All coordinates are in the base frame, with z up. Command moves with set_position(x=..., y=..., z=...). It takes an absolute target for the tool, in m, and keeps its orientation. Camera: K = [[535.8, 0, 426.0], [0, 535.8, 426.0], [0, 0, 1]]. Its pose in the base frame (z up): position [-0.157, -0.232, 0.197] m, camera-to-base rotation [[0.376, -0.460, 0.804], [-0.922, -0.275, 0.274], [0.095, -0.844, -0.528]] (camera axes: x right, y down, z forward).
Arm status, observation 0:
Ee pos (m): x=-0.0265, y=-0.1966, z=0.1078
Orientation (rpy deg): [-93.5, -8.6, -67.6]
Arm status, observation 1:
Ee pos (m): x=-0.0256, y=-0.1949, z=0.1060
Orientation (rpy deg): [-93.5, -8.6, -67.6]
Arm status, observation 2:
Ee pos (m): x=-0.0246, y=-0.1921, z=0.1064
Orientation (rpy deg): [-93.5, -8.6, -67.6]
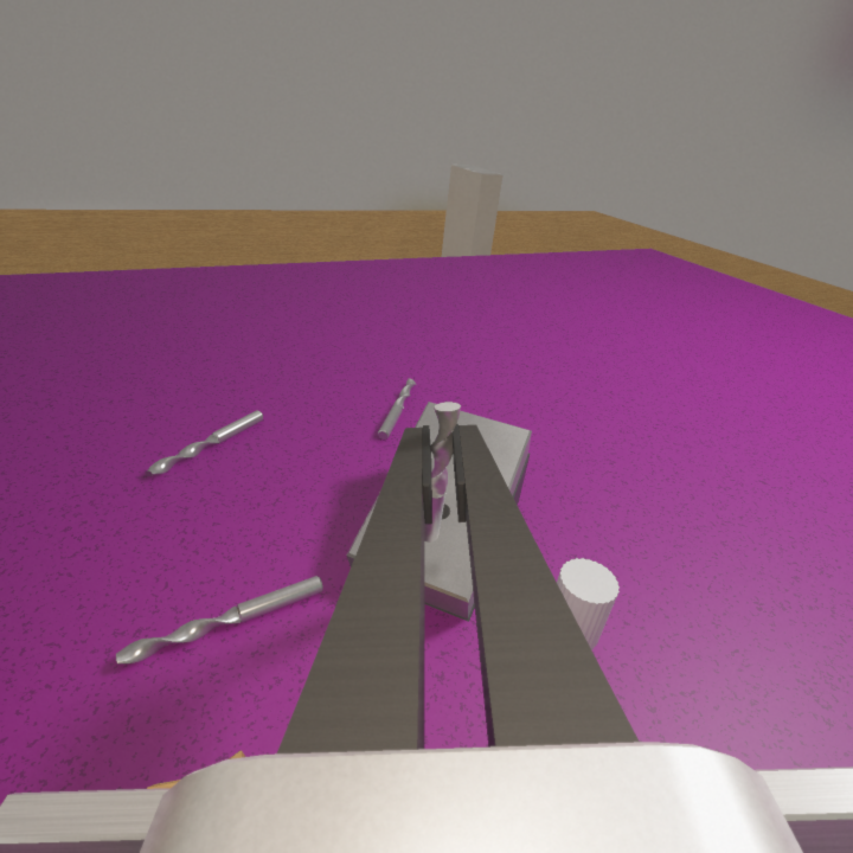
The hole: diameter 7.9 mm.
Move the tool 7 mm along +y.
set_position(x=-0.0246, y=-0.1851, z=0.1064)

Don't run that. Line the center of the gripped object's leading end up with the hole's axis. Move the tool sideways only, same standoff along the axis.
set_position(x=-0.0065, y=-0.1890, z=0.1136)
